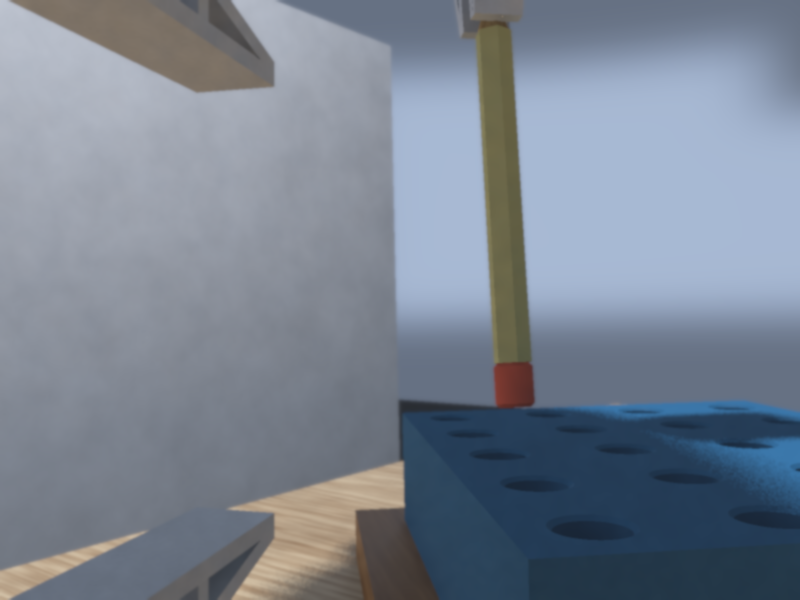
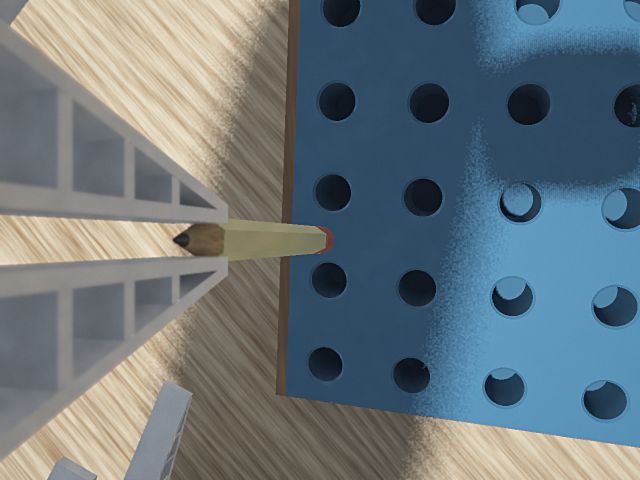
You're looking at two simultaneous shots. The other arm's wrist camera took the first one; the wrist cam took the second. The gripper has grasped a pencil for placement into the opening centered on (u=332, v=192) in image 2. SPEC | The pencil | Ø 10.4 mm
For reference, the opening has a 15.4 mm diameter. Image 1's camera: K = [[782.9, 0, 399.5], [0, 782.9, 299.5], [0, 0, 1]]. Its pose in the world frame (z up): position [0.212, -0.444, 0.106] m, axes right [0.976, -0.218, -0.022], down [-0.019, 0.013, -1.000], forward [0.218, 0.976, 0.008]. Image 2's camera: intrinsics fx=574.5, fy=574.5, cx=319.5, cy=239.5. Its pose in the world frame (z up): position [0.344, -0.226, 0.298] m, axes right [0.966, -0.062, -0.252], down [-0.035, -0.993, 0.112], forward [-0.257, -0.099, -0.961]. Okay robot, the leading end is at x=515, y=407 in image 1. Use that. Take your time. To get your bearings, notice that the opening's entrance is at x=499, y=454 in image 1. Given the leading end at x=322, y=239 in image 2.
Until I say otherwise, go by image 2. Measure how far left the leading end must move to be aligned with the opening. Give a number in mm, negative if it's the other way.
-0.5
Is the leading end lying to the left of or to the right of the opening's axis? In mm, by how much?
0.5 mm left
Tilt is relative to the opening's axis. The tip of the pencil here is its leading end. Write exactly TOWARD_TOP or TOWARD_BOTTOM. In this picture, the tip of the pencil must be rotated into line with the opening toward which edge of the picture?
TOWARD_TOP
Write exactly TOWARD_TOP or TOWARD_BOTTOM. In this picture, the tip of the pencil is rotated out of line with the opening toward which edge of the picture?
TOWARD_BOTTOM
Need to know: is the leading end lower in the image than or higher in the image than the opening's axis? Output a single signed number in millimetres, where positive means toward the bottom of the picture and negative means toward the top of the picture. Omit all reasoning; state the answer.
+18.1
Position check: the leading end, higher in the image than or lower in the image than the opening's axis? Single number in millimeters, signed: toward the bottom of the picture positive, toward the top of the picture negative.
+18.1
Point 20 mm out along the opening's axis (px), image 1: x=497, y=384
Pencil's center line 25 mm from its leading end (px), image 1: x=509, y=312
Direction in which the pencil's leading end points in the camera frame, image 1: [0.04, 0.99, -0.12]
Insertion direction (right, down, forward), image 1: [0.02, 1.00, -0.01]
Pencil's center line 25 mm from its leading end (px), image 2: x=304, y=239
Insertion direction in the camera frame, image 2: [0.25, -0.11, 0.96]
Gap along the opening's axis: 15.7 mm
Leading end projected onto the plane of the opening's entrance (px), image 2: x=331, y=235
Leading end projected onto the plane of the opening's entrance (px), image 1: x=516, y=466
